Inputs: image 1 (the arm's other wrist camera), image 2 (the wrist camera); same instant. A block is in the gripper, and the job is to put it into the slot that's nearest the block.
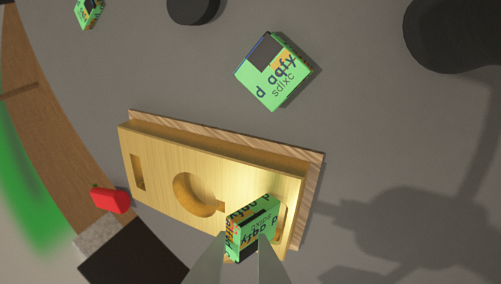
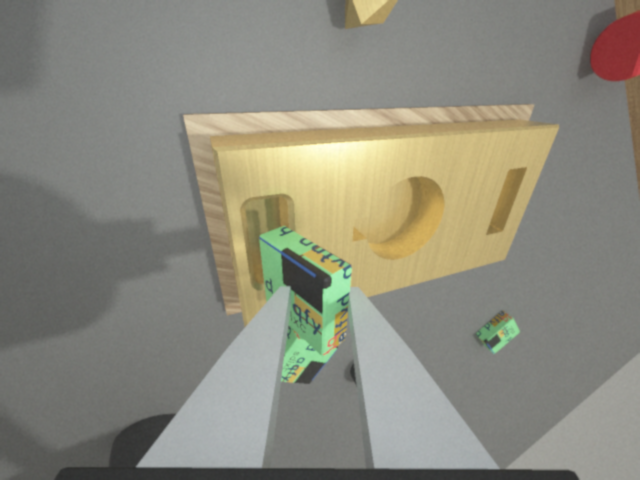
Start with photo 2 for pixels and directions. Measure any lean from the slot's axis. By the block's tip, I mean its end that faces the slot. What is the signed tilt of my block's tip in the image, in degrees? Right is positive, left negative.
-21°
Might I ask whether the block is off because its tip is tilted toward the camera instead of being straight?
Yes
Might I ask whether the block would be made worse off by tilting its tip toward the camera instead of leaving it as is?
Yes
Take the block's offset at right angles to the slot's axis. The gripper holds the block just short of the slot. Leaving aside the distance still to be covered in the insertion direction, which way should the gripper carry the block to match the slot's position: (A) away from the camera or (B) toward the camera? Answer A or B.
B
